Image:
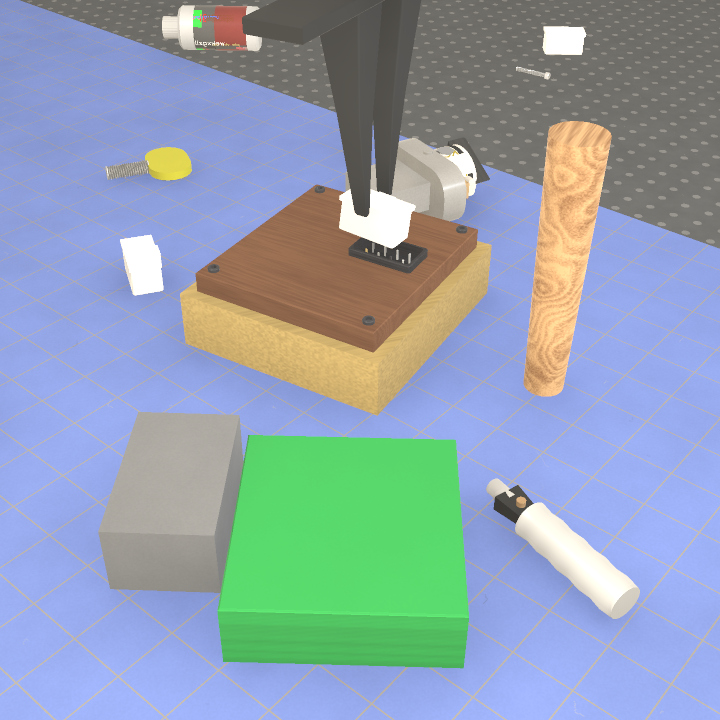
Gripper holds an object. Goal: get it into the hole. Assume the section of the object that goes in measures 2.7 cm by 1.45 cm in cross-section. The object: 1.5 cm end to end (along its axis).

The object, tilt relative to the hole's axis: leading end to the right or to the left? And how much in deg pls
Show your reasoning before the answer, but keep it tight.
Leading end at (373, 232)
10 mm back along its center line: (376, 211)
If it were straight, that would be at (373, 212)
The difference has a component of 2.6 px to the right
At about 2.36 px/mm, that's 2.6 / 2.36 = 1.1 mm
Its back end leans asin(1.1 / 10) = 6° that way, so its leading end points to the left
Answer: 6 deg left
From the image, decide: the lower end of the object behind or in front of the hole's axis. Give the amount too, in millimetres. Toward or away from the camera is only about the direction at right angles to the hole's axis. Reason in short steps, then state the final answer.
Leading end at (373, 232), hole at (388, 248)
Gap along the axis ≈ 5.4 mm
Pushed straight in, it lands at (372, 243)
Its miss has a component of 4.3 px away from the viewer
Scale that way ≈ 1.18 px/mm
Offset = 4.3 / 1.18 = 3.6 mm
Answer: 3.6 mm behind
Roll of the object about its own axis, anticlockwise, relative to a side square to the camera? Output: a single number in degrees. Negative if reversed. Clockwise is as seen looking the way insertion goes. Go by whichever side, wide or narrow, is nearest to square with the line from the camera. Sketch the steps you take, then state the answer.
Across its leading end, its midline runs from (346, 222) to (400, 243)
Square to the camera, that would run from (341, 228) to (404, 237)
So it's rolled about 26° clockwise
Answer: -26
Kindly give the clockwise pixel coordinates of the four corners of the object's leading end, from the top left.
(337, 228), (354, 216), (408, 237), (392, 249)
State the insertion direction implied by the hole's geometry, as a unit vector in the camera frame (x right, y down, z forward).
[-0.01, 0.80, 0.60]
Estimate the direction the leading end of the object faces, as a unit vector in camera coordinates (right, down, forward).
[-0.12, 0.81, 0.57]
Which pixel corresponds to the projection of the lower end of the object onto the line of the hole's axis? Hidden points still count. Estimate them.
(388, 237)
